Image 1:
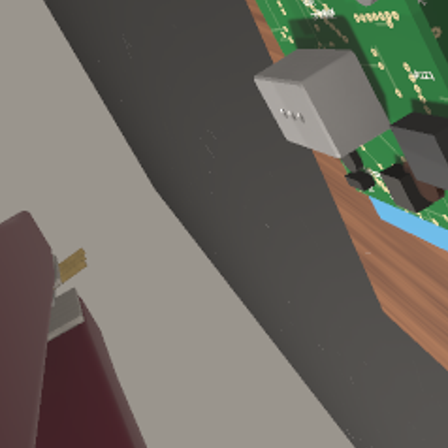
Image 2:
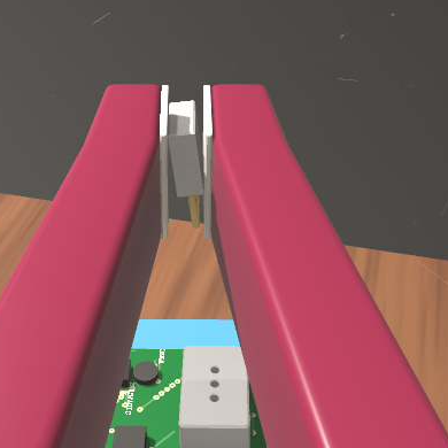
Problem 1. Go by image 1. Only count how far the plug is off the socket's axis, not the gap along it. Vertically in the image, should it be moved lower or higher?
Higher
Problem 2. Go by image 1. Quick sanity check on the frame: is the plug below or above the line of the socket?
Below
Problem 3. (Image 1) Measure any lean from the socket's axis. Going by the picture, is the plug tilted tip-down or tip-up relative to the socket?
tip-up
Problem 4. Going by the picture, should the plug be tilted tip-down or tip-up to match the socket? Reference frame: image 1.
tip-down
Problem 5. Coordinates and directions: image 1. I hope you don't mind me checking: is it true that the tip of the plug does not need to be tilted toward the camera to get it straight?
Yes
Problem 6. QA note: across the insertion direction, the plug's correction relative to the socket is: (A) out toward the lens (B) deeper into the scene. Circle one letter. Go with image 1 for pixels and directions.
A
